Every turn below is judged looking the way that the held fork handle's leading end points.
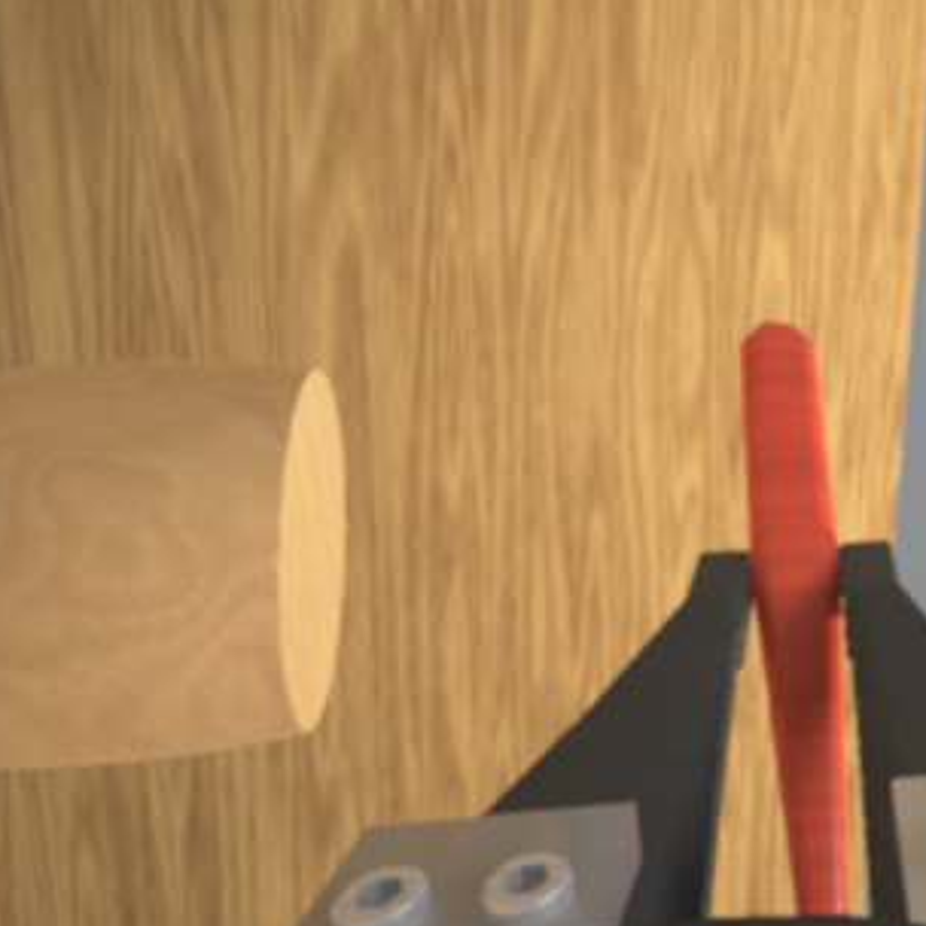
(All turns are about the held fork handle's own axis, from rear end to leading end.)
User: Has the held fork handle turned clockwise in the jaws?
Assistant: yes
